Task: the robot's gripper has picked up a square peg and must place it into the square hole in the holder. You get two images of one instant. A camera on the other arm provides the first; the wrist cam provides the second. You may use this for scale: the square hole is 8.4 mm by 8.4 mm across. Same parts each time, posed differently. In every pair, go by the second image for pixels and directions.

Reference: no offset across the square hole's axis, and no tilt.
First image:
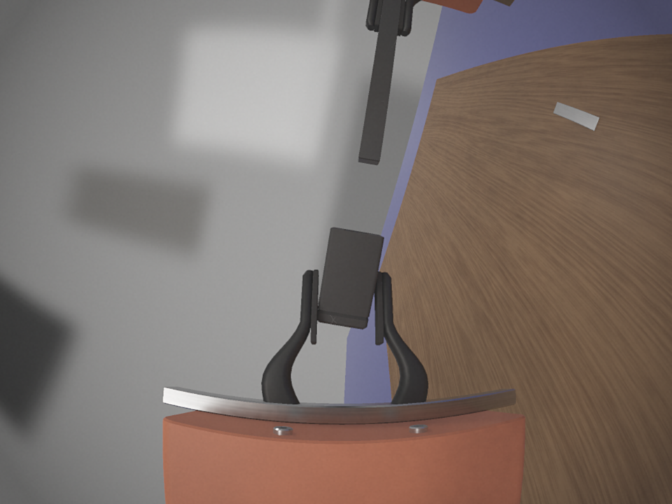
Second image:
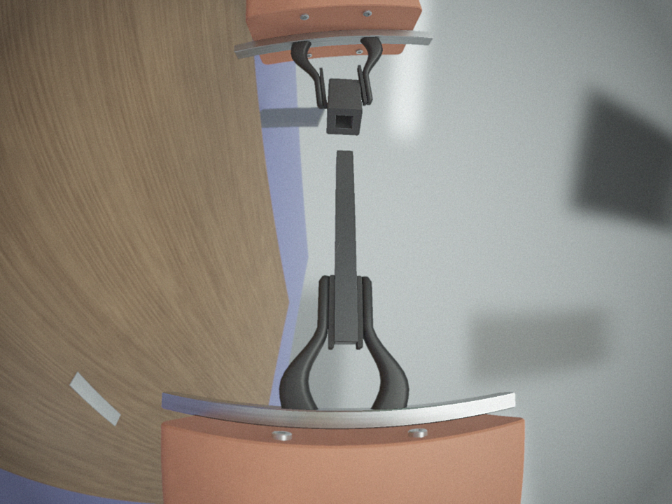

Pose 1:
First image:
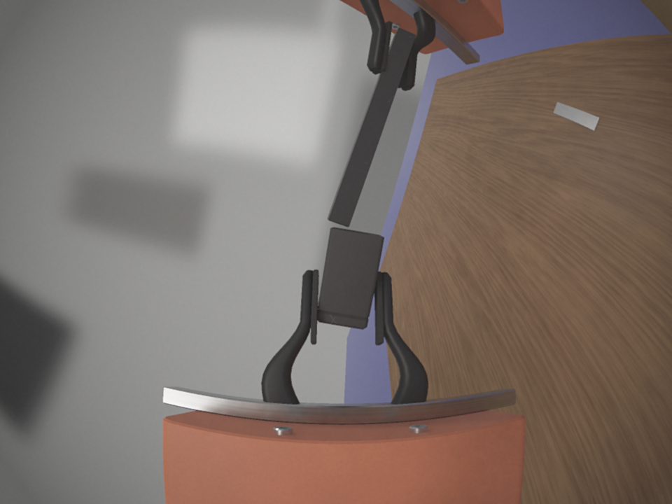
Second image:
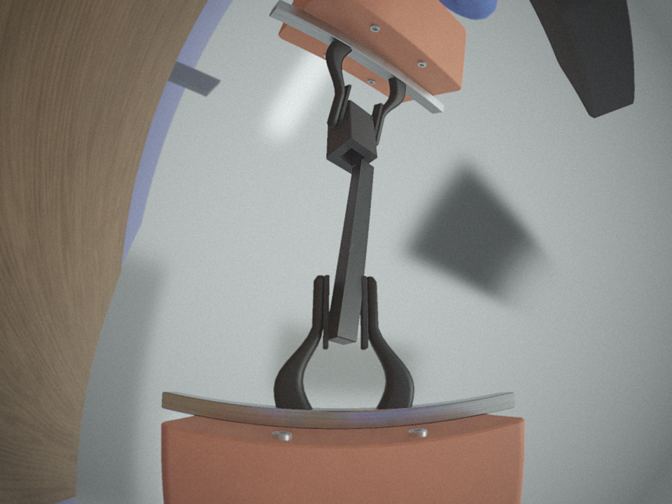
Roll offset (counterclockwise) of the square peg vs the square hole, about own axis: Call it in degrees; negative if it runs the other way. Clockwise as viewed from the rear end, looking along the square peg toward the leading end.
8

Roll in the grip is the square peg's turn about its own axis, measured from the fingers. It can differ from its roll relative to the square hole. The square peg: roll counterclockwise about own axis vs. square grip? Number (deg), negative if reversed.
-30

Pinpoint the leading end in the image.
(363, 166)

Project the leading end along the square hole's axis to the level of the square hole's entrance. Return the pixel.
(363, 164)

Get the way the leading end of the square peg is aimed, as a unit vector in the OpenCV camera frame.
[0.14, -0.84, 0.53]
